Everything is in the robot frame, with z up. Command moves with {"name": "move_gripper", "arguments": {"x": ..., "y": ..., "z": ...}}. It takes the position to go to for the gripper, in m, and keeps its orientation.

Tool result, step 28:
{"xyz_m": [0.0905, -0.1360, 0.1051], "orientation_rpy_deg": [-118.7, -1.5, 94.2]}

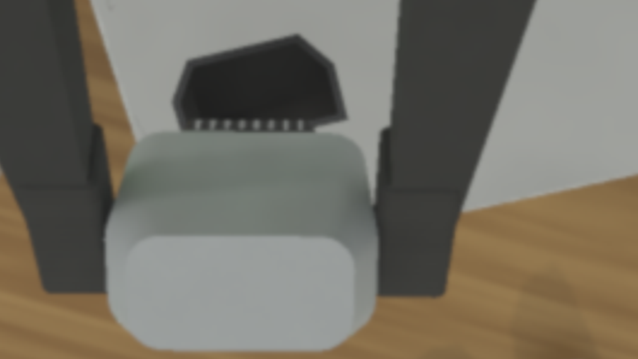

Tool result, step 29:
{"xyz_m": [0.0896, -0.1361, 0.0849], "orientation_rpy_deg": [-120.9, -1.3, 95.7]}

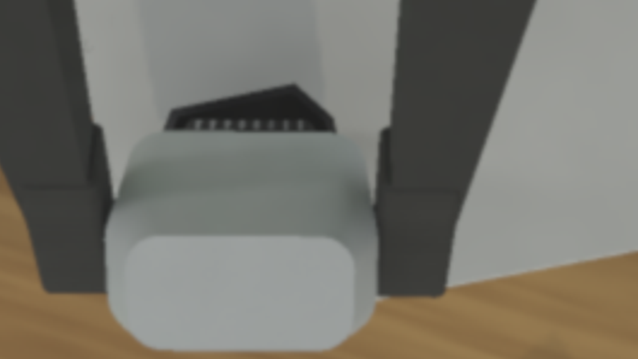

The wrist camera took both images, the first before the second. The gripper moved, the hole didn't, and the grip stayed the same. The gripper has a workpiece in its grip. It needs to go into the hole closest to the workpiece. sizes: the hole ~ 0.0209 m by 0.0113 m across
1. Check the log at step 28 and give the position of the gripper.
[0.0905, -0.1360, 0.1051]
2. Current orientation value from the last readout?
[-120.9, -1.3, 95.7]
